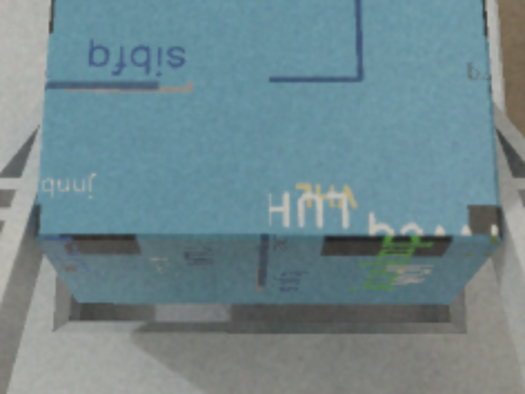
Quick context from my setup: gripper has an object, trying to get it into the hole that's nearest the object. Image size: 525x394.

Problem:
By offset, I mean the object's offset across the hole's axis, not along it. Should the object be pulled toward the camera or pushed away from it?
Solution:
pushed
